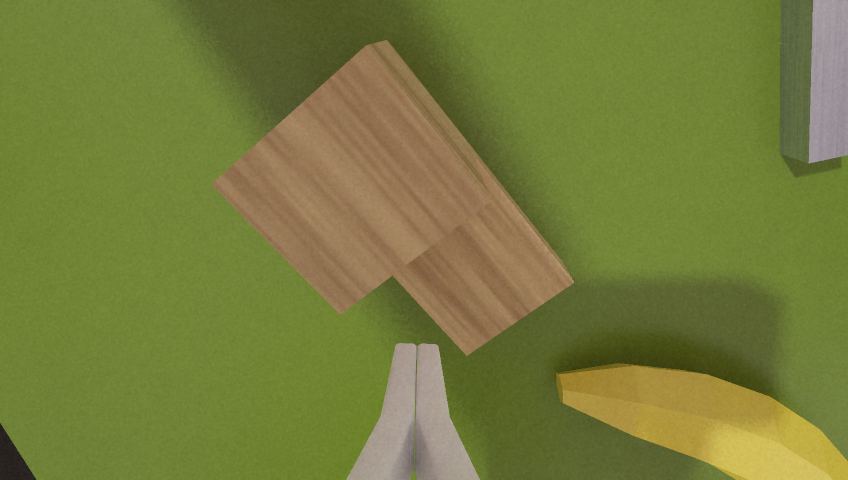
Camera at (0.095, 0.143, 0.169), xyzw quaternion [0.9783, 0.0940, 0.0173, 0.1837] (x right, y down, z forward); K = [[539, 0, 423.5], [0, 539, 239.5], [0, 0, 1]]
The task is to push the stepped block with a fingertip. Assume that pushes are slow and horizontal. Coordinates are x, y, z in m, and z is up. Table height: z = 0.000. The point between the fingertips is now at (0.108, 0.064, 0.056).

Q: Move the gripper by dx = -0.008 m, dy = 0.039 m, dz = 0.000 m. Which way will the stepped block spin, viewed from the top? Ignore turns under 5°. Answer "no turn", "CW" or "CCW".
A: no turn
